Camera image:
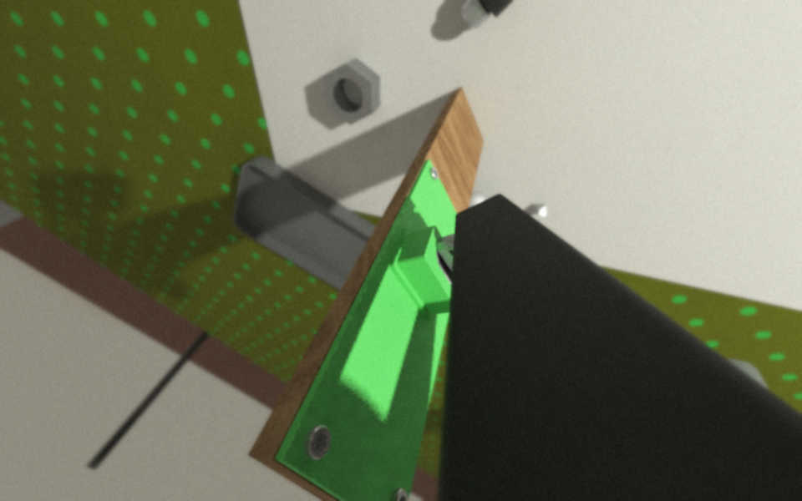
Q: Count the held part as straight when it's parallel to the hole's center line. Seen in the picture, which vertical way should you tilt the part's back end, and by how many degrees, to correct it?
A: Down, 3°
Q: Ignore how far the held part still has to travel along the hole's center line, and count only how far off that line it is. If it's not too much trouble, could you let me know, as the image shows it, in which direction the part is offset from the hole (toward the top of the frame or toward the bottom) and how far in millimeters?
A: Toward the top of the frame, 3.6 mm
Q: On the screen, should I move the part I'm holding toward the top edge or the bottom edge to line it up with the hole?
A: bottom
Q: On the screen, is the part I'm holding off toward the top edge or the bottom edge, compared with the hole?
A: top
